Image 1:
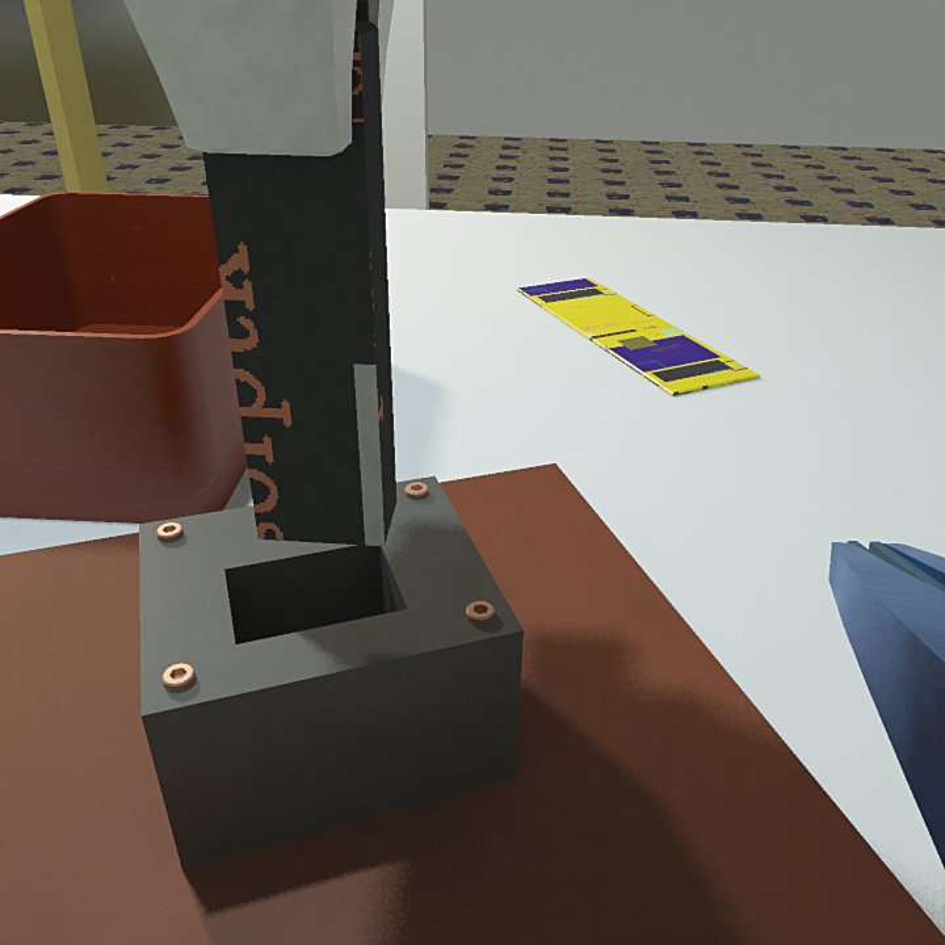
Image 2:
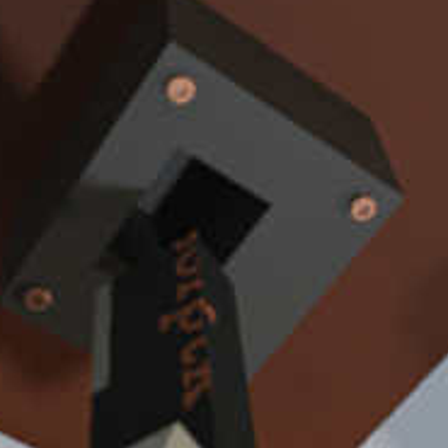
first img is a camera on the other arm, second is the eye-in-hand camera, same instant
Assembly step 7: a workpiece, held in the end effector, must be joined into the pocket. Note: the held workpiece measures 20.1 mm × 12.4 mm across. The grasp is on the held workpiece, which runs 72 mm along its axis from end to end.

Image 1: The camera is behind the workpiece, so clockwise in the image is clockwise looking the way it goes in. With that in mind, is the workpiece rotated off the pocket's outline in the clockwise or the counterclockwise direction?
It's rotated off in the clockwise direction.
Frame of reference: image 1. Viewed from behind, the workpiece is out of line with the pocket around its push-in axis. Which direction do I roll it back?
Counterclockwise
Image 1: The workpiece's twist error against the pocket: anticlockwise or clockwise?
The twist error is clockwise.
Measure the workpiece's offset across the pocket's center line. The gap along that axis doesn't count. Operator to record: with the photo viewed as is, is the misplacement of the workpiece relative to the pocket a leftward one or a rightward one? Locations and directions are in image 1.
Rightward
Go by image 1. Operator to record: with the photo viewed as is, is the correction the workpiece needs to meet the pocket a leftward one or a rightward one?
Leftward
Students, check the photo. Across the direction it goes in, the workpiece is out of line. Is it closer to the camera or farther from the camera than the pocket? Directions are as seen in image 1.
Closer
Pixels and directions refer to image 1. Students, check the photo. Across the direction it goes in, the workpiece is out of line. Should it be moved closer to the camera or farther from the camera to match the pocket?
Farther
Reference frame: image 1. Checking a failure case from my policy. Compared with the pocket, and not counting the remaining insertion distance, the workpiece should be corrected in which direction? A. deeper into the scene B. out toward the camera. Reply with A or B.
A
